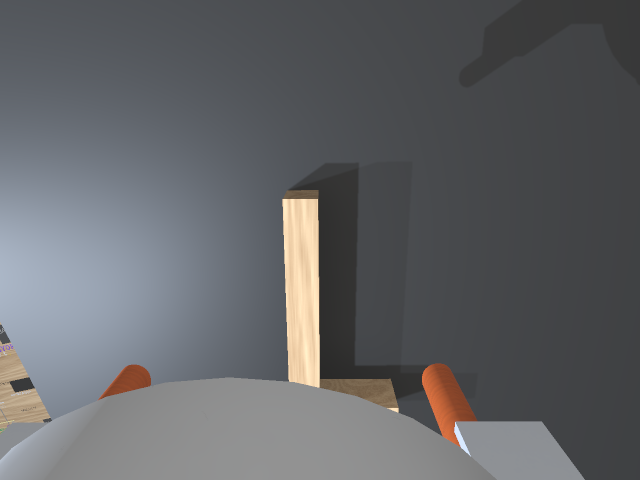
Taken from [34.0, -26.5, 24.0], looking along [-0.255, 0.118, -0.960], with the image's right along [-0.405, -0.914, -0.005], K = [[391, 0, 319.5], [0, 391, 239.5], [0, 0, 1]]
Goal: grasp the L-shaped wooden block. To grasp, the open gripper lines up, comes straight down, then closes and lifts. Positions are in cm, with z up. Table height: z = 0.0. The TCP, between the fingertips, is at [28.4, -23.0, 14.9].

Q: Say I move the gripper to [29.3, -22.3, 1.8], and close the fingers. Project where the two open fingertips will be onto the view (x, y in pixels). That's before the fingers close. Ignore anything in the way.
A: [226, 230] and [350, 230]

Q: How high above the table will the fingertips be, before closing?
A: 1.8 cm

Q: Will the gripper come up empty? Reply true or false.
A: false

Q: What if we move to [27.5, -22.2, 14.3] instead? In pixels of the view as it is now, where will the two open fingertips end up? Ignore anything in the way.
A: [151, 400] and [401, 400]

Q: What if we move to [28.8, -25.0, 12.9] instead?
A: [225, 307] and [461, 306]

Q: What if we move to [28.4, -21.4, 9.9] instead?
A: [168, 314] and [352, 313]

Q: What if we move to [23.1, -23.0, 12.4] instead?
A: [254, 449] and [453, 448]

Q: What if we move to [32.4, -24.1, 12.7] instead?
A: [143, 212] and [390, 210]

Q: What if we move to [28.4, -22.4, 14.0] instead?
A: [147, 365] and [396, 364]

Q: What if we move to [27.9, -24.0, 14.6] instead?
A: [195, 372] and [458, 371]
